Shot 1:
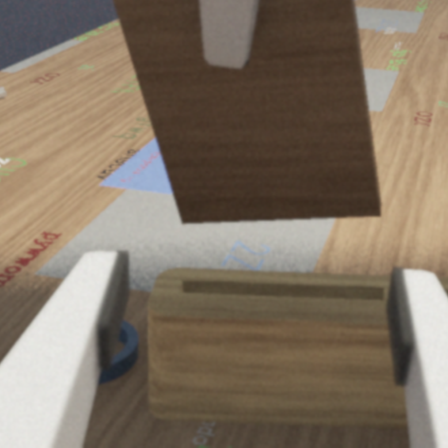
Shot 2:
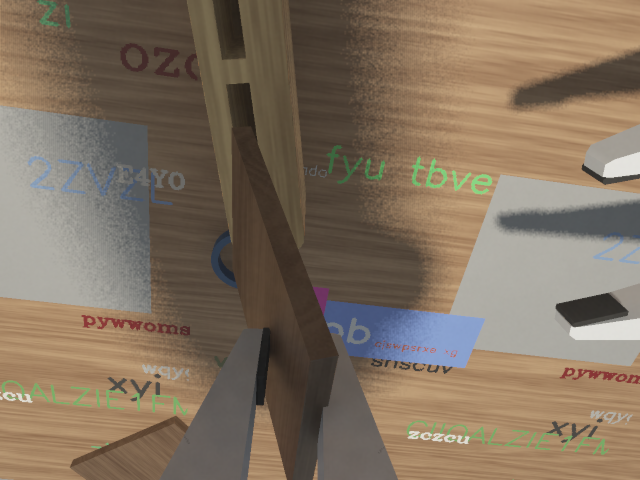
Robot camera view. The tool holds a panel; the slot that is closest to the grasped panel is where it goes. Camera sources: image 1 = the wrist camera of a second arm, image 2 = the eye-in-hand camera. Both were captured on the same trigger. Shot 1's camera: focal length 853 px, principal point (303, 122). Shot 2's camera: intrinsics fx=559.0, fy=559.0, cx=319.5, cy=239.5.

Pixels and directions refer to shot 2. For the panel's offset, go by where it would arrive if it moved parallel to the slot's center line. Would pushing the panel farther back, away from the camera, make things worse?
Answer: Yes

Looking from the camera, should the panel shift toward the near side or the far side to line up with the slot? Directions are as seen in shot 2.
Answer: Near side

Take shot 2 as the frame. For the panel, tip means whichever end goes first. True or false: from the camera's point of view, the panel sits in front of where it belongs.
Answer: False

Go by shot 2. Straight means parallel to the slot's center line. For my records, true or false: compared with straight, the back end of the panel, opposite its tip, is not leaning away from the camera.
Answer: False

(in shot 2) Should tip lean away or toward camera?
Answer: away

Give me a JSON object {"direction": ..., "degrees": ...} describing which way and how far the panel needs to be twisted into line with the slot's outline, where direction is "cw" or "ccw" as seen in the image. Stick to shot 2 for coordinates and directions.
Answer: {"direction": "ccw", "degrees": 8}

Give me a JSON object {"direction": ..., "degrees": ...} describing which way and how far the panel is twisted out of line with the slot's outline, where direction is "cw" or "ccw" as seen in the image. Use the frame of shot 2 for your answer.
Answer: {"direction": "cw", "degrees": 8}

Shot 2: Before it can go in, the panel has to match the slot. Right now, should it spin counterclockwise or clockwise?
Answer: counterclockwise

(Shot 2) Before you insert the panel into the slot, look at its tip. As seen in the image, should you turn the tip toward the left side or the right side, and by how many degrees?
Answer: The right side, 19 degrees

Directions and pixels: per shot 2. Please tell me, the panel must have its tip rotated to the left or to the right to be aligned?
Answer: To the right.

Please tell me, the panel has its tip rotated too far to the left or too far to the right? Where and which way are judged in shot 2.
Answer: Too far to the left.
